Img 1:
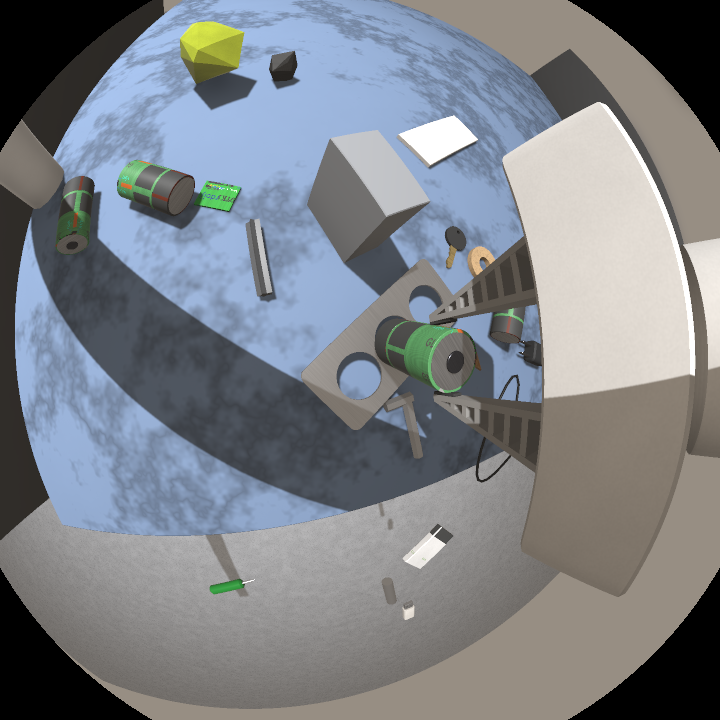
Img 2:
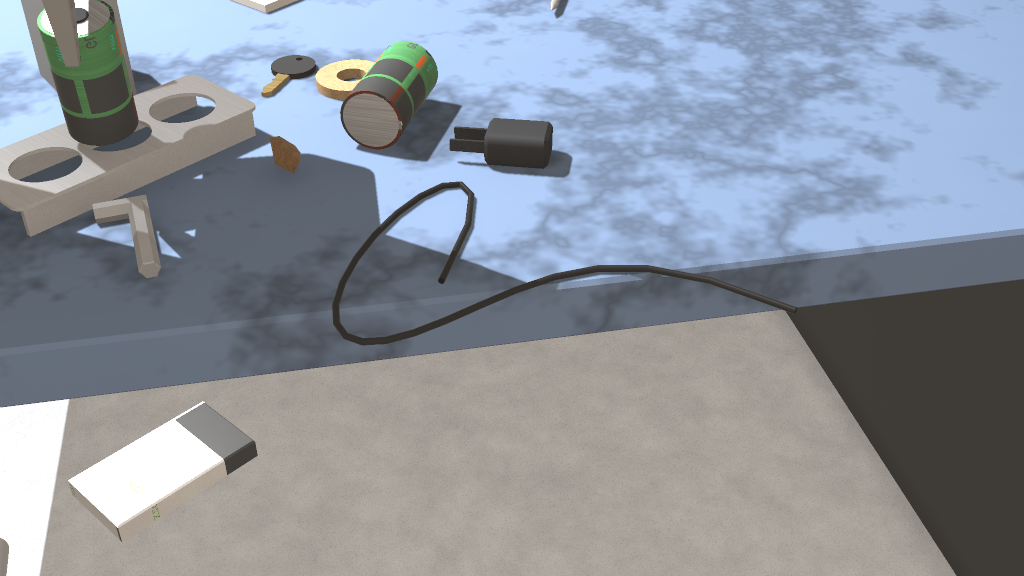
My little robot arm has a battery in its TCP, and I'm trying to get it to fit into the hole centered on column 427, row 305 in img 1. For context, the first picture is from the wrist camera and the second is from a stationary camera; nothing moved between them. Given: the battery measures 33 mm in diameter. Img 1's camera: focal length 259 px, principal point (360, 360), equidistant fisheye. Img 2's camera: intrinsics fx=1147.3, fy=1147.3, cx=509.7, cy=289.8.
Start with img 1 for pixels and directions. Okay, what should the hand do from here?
Tilt the battery's back end 11° toward the top of the picture, pivoting on its tip. Move the battery 22 mm toward the top of the picture and 38 mm to the far side. Then push it straight in.
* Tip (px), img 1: (395, 342)
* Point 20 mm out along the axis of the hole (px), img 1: (442, 301)
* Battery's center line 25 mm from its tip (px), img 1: (415, 348)
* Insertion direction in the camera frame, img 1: [-0.33, -0.03, 0.94]
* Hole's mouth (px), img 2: (182, 107)
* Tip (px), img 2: (103, 124)
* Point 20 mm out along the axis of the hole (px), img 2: (175, 71)
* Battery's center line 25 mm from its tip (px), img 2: (92, 82)
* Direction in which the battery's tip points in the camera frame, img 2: [-0.05, 0.68, 0.73]
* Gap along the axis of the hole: 8 mm
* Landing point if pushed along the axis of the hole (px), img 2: (106, 138)
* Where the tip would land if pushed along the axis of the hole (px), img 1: (391, 342)
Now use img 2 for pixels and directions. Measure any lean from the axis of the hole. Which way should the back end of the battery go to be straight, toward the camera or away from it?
Away from the camera, by 11°.
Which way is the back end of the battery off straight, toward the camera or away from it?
Toward the camera, by 11°.
